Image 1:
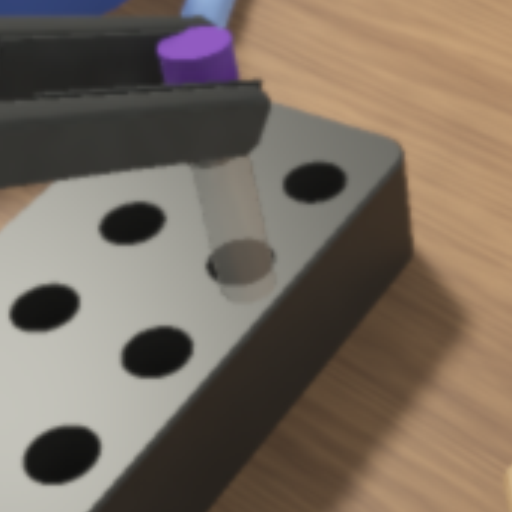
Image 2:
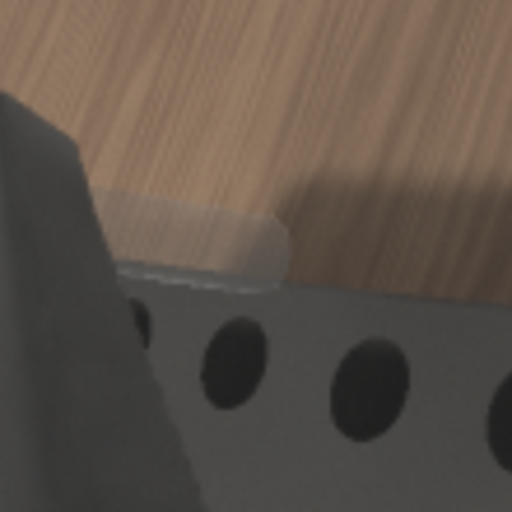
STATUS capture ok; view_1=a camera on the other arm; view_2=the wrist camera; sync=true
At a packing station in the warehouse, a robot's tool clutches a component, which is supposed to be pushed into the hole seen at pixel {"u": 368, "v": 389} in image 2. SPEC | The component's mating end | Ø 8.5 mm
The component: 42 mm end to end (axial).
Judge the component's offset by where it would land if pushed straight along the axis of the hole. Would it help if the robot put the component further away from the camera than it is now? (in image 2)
No
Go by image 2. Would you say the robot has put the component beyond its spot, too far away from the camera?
Yes
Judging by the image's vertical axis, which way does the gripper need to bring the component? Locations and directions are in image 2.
Down
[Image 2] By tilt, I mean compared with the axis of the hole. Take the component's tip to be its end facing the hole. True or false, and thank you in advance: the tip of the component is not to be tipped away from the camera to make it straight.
False
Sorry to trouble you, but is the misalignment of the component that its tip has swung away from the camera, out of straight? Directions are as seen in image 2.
No
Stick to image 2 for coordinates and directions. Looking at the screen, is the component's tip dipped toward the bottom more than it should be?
No
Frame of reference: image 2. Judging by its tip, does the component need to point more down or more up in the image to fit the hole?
down
